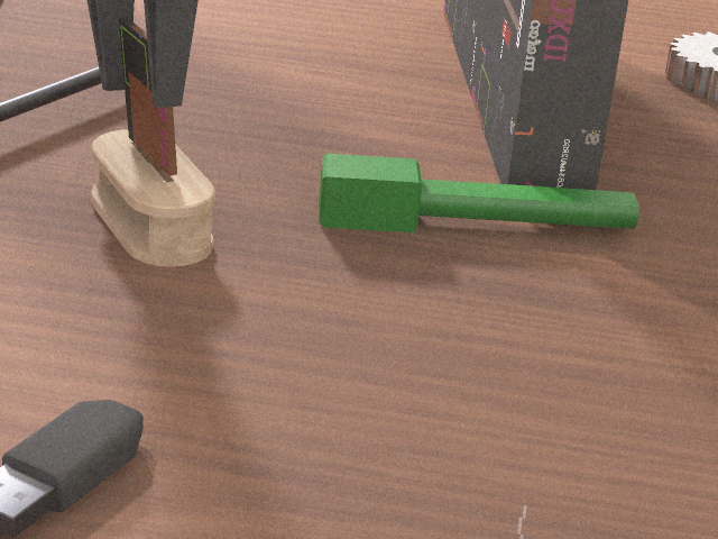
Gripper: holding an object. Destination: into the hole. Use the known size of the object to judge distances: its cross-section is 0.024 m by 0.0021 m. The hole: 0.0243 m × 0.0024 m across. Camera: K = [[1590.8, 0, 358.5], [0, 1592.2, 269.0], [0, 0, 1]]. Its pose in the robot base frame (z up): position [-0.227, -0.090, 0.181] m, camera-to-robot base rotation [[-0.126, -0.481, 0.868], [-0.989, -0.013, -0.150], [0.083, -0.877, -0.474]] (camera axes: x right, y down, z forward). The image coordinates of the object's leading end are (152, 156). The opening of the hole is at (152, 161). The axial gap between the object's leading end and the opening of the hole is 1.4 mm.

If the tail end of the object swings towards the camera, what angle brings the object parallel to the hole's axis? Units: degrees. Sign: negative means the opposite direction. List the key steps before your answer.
Lower end at (152, 156)
30 mm back along its center line: (143, 41)
If it were straight, that would be at (155, 39)
The difference has a component of 1.8 px closer to the camera
At about 1.51 px/mm, that's 1.8 / 1.51 = 1.2 mm
Its tail end leans asin(1.2 / 30) = 2° that way, so its lower end points farther from the camera
So: -2
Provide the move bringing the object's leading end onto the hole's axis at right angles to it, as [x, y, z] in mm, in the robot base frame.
[0.0, 0.1, 0.0]
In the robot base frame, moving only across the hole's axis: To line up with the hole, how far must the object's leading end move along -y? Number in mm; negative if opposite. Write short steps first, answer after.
Move right ≈ -0.1 mm, along [-0.02, -1.00, 0.00]
Move farther from the camera ≈ 0.0 mm, along [1.00, -0.02, 0.00]
y: -0.1 × -1.0 + 0.0 × -0.02 = 0.1 mm
So: -0.1
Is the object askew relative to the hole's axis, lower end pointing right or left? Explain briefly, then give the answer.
Lower end at (152, 156)
30 mm back along its center line: (143, 41)
If it were straight, that would be at (155, 39)
The difference has a component of 11.4 px left
At about 4.29 px/mm, that's 11.4 / 4.29 = 2.7 mm
Its tail end leans asin(2.7 / 30) = 5° that way, so its lower end points right
So: right
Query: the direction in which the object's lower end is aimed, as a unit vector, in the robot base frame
[0.04, -0.09, -1.00]
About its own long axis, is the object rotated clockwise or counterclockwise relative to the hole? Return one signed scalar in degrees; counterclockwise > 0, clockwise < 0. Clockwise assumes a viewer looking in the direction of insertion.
+4
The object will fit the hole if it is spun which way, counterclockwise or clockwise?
clockwise
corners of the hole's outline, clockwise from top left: (130, 142), (139, 141), (174, 181), (165, 182)
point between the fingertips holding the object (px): (140, 97)
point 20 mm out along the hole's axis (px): (154, 85)
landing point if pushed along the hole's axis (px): (152, 161)
